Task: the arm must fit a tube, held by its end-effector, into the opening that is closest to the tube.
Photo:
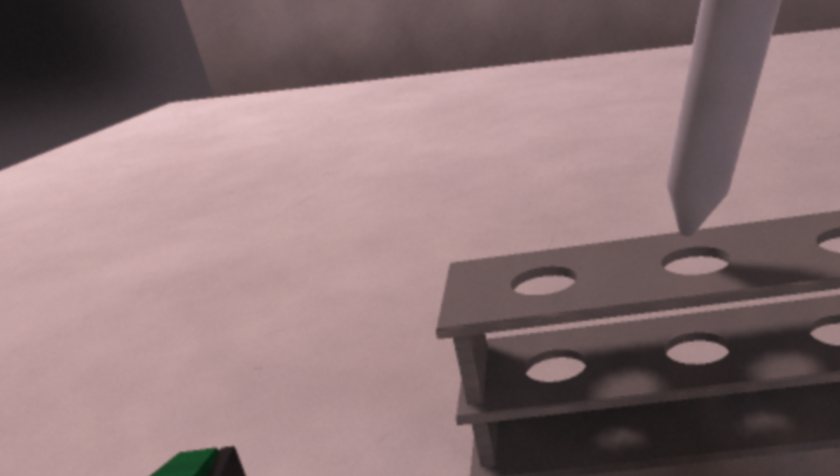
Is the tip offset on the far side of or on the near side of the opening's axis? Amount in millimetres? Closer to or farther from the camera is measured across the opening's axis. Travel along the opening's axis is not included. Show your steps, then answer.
Tip at (686, 231), opening at (695, 260)
Gap along the axis ≈ 5.4 mm
Pushed straight in, it lands at (687, 260)
Its miss has a component of 0.5 px to the far side
Scale that way ≈ 2.25 px/mm
Offset = 0.5 / 2.25 = 0.2 mm
So: Far side, 0.2 mm
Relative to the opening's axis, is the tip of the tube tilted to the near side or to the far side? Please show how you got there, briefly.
If it were straight, the tube would be seen about 69° from end-on
It's seen about 55° from end-on
Its upper end leans 69 - 55 = 14° to the near side, so its tip points to the far side
So: Far side
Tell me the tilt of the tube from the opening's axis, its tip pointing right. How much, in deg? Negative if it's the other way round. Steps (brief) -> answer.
Tip at (686, 231)
30 mm back along its center line: (726, 61)
If it were straight, that would be at (682, 46)
The difference has a component of 43.4 px right
At about 6.88 px/mm, that's 43.4 / 6.88 = 6.3 mm
Its upper end leans asin(6.3 / 30) = 12° that way, so its tip points left
So: -12
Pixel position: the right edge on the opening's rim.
(731, 258)
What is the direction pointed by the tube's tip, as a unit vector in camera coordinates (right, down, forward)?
[-0.03, 0.65, 0.76]
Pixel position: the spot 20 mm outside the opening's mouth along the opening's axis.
(694, 147)
